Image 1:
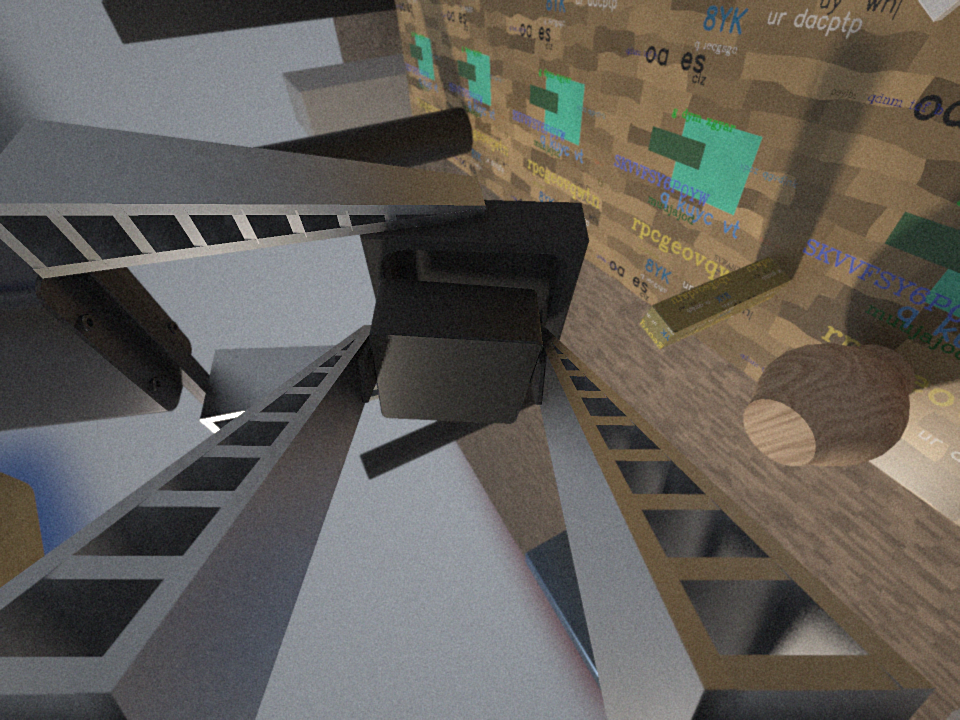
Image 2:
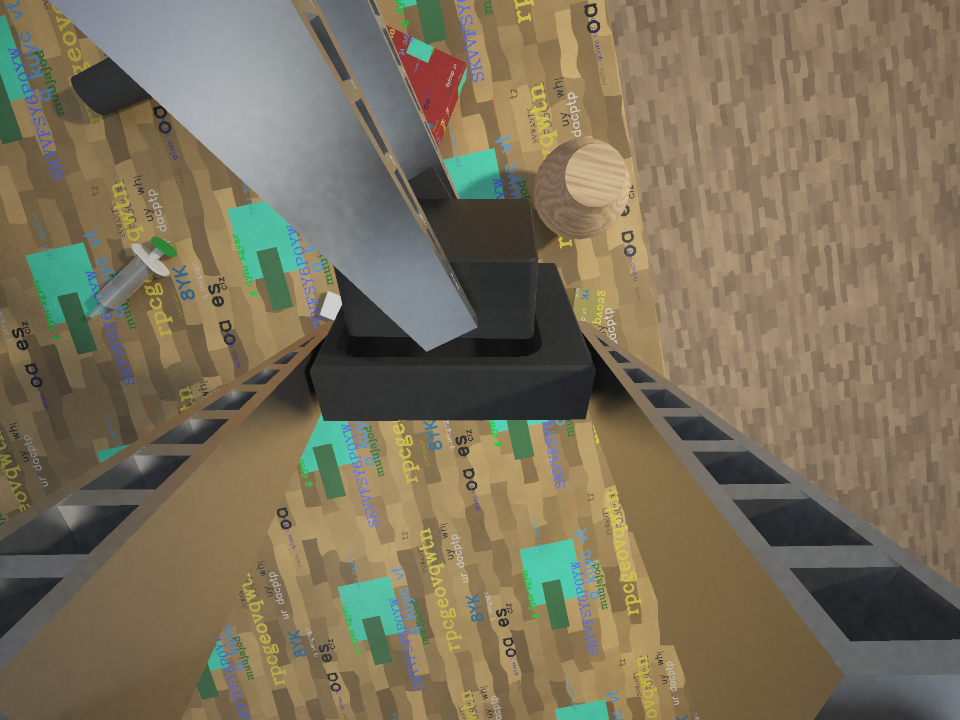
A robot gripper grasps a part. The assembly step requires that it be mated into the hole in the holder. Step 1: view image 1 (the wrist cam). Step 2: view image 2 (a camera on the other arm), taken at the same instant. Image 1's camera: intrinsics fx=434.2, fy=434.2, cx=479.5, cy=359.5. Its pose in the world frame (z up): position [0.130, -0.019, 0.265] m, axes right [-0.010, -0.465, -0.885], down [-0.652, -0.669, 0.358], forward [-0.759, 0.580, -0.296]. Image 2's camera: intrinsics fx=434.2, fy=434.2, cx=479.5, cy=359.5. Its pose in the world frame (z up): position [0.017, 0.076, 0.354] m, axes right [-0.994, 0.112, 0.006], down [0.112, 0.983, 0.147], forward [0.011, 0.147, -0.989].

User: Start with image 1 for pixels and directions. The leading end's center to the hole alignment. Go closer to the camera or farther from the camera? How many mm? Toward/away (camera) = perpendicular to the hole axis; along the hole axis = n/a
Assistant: 2.4 mm closer
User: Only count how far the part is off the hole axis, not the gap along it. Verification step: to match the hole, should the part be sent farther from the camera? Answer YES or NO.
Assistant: NO
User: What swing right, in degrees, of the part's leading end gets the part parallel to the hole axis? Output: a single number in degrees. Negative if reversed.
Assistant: 1
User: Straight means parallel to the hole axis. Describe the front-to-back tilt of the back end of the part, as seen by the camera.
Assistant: Leaning toward the camera
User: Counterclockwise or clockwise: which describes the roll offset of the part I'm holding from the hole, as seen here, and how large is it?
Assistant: Clockwise, 4°.
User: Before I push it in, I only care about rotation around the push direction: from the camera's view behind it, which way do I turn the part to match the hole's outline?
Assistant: Counterclockwise
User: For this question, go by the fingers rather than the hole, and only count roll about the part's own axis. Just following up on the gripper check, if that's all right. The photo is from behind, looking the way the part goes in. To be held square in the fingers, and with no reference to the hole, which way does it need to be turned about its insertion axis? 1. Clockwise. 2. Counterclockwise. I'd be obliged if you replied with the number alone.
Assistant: 2
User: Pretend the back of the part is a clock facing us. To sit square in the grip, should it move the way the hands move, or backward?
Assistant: It should move backward, 4°.
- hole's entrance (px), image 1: x=473, y=314
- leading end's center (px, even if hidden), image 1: x=455, y=333
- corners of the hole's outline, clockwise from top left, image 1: x=386, y=254, x=563, y=259, x=538, y=359, x=405, y=356
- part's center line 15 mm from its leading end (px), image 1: x=453, y=369
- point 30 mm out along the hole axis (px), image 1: x=472, y=390
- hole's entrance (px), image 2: x=443, y=304
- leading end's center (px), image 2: x=449, y=295
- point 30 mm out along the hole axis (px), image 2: x=439, y=207
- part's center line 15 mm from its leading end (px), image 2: x=446, y=246
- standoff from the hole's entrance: 6.4 mm
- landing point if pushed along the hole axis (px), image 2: x=450, y=314
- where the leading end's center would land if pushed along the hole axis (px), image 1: x=455, y=318
